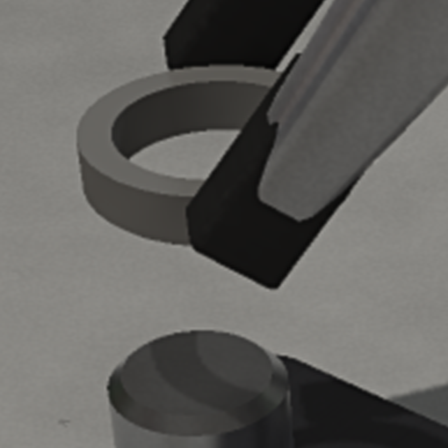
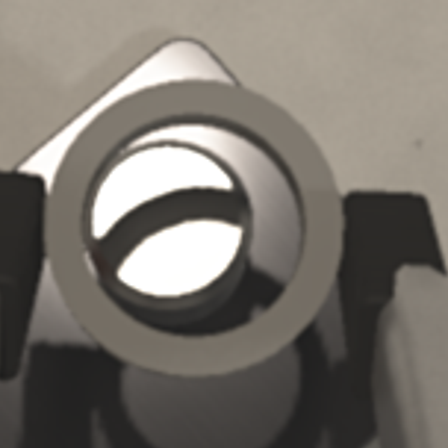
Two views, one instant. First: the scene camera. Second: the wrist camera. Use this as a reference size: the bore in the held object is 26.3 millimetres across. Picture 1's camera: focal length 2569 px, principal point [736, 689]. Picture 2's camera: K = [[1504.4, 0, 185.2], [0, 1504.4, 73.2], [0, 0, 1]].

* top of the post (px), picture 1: [197, 371]
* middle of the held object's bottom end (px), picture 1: [220, 178]
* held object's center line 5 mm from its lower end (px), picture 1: [217, 144]
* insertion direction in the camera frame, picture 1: [-0.05, 0.75, 0.66]
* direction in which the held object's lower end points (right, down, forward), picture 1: [-0.05, 0.76, 0.65]
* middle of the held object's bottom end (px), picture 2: [192, 232]
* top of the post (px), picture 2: [167, 220]
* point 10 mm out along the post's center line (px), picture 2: [167, 209]
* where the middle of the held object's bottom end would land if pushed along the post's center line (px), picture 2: [190, 261]
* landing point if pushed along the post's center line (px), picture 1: [236, 354]
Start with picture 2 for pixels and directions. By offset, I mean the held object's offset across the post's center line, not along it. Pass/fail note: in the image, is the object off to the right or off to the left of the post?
Off to the right
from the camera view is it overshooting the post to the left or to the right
to the right
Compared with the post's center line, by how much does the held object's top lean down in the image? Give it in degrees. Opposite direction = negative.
0.0
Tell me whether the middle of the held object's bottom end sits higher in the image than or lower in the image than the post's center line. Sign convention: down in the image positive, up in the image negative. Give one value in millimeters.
5.7
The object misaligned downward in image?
Yes
